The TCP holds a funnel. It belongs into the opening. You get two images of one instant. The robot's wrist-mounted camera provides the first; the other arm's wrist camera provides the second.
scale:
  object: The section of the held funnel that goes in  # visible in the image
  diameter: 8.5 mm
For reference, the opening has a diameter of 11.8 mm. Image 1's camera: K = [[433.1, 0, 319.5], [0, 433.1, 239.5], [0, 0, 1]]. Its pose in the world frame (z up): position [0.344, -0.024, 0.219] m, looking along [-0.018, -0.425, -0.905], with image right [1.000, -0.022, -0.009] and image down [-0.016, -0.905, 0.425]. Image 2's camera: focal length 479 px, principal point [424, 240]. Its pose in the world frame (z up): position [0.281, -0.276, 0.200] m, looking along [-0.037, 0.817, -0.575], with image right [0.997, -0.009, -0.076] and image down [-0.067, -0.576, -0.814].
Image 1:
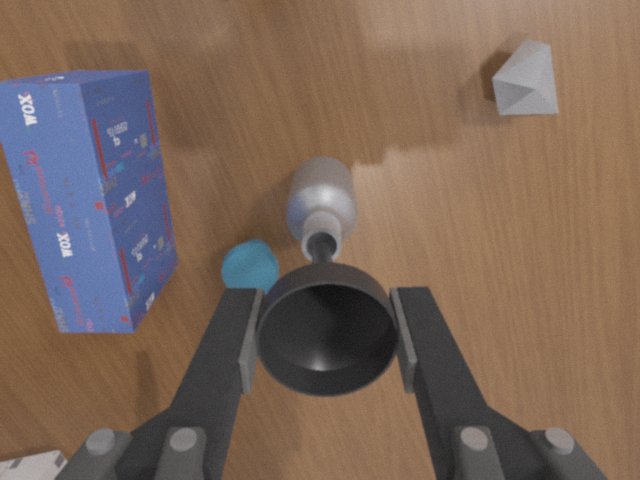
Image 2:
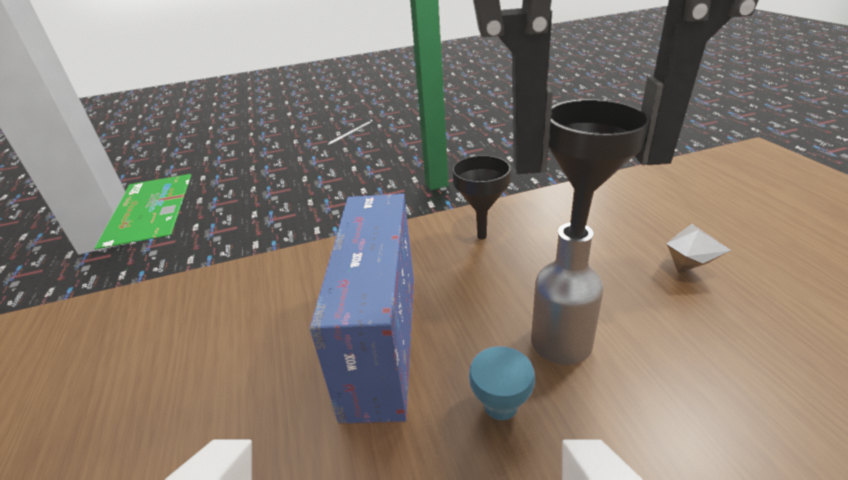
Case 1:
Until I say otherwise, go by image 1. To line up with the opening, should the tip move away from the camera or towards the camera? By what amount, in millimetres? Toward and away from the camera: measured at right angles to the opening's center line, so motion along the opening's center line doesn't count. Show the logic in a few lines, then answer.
Image 1: tip at [321, 250], opening at [321, 246]
Image 2: tip at [576, 233], opening at [575, 232]
Let g be the gap along the axis, d the offset away from image 1's camera, and s the offset to the right in image 1
s ≈ 0.0 mm
In image 1 it looks 1.6 mm out along the axis: 0.44 g + 0.9 d = 1.6
In image 2 it looks -0.4 mm out along the axis: 0.83 g - 0.53 d + 0.16 s = -0.4
Solving: g = 0.5 mm, d = 1.5 mm
=> Towards, 1.5 mm
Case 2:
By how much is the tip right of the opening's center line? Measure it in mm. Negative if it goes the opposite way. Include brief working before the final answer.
Tip at [321, 250], opening at [321, 246]
Gap along the axis ≈ 0.5 mm
Pushed straight in, it lands at [321, 250]
Its miss has a component of 0.1 px right
Scale that way ≈ 2.65 px/mm
Offset = 0.1 / 2.65 = 0.0 mm
=> 0.0
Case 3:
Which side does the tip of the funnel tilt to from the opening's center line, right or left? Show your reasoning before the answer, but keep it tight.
Tip at [321, 250]
50 mm back along its center line: [327, 331]
If it were straight, that would be at [320, 332]
The difference has a component of 6.5 px right
At about 3.66 px/mm, that's 6.5 / 3.66 = 1.8 mm
Its rear end leans asin(1.8 / 50) = 2° that way, so its tip points left
=> Left
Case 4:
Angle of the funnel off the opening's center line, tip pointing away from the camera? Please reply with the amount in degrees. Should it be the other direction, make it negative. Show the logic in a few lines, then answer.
If it were straight, the funnel would be seen about 27° from end-on
It's seen about 26° from end-on
Its rear end leans 27 - 26 = 1° towards the camera, so its tip points away from the camera
=> 1
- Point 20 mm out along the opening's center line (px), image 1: [321, 272]
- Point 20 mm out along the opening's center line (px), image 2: [580, 193]
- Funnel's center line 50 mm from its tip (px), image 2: [594, 127]
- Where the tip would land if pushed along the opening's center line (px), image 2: [576, 233]
